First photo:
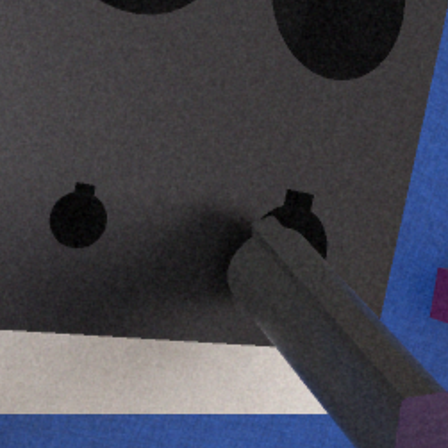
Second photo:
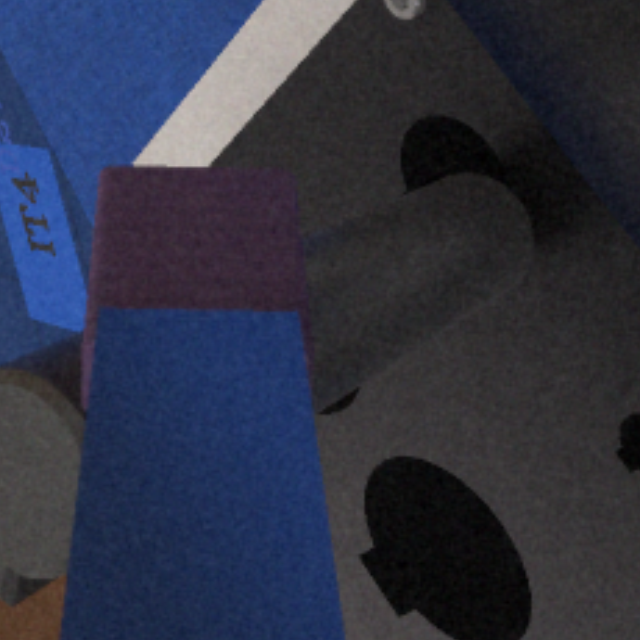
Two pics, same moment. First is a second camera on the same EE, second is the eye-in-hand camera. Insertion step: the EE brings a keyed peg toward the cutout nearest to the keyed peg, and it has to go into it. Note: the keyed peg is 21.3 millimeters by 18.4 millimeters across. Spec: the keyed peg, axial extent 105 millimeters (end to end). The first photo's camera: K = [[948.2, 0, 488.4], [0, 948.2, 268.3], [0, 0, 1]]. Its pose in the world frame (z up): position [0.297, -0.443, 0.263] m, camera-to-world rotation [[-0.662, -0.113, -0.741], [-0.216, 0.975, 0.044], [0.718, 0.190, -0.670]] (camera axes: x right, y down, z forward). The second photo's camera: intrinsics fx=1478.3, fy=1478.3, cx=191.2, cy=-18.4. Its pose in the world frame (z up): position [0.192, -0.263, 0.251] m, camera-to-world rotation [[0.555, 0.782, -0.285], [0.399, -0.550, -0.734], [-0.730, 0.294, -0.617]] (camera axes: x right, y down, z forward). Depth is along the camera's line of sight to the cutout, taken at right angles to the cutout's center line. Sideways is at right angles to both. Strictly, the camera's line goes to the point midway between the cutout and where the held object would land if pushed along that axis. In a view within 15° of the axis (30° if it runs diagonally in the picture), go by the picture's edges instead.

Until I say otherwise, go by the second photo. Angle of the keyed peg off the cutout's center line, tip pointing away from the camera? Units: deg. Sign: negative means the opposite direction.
21.6

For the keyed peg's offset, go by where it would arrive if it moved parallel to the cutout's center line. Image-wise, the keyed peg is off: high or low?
Low

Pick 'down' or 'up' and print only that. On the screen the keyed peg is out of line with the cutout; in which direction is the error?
down

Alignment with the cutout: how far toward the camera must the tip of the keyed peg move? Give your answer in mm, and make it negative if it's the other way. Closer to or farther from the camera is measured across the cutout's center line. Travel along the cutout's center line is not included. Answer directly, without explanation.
-3.1

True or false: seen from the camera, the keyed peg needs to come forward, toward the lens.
False

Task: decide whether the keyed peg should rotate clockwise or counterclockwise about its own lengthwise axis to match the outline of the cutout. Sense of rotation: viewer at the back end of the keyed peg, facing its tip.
Clockwise

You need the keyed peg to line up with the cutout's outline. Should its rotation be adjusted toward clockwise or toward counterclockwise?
It should be adjusted toward clockwise.

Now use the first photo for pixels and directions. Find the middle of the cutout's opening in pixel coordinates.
(288, 252)

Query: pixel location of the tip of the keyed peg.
(266, 263)

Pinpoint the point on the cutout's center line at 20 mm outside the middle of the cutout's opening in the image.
(344, 269)

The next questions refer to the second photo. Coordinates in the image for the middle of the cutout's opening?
(454, 180)

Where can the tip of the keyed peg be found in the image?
(475, 234)

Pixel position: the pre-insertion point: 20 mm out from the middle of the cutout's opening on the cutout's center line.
(367, 233)

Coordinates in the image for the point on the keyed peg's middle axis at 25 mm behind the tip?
(403, 271)

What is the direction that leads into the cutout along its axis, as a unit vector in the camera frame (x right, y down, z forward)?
[0.73, -0.29, 0.62]

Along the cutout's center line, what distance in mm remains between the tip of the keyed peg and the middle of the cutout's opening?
5.3 mm

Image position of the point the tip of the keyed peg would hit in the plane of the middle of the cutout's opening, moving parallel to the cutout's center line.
(497, 219)

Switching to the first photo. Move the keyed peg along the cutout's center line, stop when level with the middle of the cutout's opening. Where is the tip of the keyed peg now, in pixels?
(252, 258)

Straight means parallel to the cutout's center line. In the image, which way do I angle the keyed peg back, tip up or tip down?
Tip down
